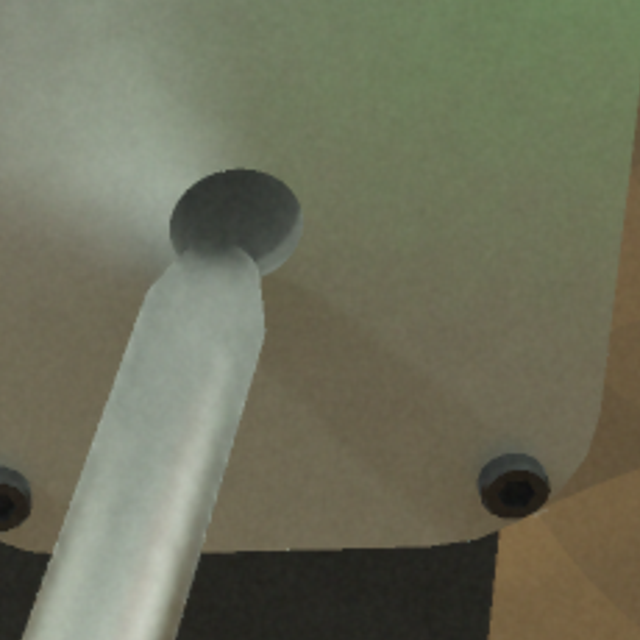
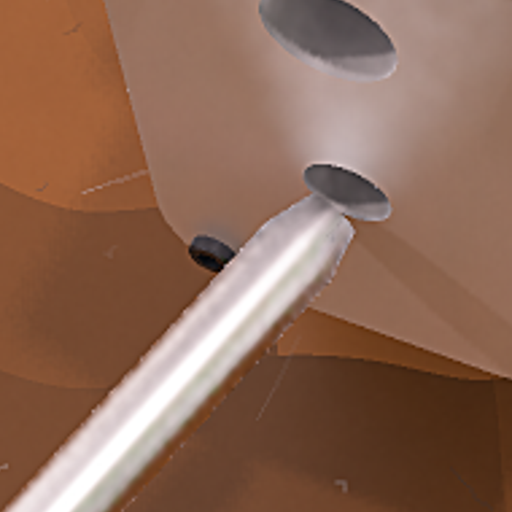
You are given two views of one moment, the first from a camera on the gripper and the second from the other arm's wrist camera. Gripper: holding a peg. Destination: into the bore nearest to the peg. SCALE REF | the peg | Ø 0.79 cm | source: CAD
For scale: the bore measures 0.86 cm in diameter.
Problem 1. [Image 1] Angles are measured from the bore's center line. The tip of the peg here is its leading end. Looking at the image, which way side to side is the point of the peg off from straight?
Right

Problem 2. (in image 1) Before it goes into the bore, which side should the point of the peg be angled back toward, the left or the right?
It should be angled back toward the left.

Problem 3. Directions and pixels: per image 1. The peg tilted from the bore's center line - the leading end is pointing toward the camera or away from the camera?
Toward

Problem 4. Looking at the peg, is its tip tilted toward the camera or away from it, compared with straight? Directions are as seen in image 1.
toward

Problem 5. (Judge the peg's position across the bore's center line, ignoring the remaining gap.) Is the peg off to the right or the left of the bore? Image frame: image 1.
It's off to the left.

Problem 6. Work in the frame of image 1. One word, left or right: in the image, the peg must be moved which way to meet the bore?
right

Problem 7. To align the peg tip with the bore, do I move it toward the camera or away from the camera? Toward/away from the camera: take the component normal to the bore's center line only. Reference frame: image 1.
Toward

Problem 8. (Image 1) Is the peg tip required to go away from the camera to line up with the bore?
No
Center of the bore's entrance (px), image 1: (236, 226)
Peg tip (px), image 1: (219, 271)
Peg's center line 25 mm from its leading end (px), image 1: (126, 555)
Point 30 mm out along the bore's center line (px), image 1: (306, 529)
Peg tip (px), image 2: (332, 213)
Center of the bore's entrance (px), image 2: (347, 193)
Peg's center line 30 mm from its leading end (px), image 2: (106, 462)
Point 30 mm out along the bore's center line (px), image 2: (204, 482)
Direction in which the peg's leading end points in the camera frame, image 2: [0.65, -0.72, 0.21]
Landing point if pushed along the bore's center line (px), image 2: (337, 204)
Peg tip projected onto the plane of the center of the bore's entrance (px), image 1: (217, 262)

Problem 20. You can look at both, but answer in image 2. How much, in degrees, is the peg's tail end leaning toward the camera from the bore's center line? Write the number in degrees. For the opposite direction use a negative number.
-13
